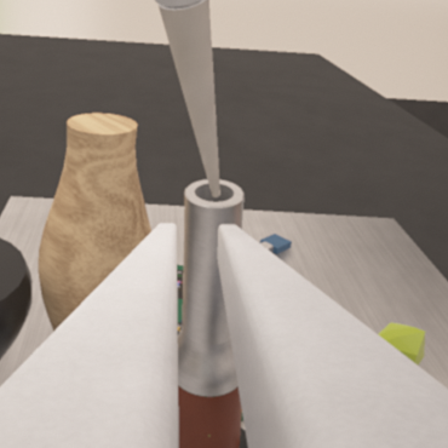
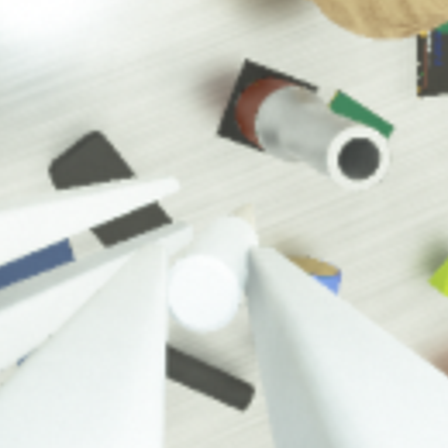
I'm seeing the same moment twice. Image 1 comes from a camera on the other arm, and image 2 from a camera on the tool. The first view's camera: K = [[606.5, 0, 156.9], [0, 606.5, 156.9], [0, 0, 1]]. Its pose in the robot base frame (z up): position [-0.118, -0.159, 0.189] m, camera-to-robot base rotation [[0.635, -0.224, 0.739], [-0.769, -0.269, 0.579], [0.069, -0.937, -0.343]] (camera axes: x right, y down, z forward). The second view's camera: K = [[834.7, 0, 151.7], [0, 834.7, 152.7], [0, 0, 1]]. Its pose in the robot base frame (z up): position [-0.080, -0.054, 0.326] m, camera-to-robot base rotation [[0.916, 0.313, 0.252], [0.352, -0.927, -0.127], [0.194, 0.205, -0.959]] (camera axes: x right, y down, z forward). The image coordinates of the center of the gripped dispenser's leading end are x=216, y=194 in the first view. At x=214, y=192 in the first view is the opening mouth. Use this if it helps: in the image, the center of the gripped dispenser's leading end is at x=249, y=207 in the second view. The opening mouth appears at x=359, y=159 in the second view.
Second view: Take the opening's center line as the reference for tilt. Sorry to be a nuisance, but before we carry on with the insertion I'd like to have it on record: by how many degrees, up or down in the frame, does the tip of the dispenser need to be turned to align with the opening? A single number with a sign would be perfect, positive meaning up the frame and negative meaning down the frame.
+5°
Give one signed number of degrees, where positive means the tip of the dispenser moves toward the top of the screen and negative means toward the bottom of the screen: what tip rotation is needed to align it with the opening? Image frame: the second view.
5
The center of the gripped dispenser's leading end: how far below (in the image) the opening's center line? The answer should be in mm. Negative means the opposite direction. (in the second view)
8.5
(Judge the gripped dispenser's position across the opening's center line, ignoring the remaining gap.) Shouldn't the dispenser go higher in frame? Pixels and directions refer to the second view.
Yes
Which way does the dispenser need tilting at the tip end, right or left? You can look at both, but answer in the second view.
Left
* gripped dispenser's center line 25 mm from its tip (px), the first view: x=202, y=112
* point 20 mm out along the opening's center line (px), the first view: x=216, y=133
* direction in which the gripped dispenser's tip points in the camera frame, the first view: [0.18, 0.77, 0.61]
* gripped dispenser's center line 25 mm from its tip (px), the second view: x=241, y=221
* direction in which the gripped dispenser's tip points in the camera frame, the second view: [0.19, -0.07, 0.98]
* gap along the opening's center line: 18.6 mm
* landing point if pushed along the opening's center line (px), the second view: x=235, y=191
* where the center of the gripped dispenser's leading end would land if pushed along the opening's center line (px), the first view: x=213, y=256
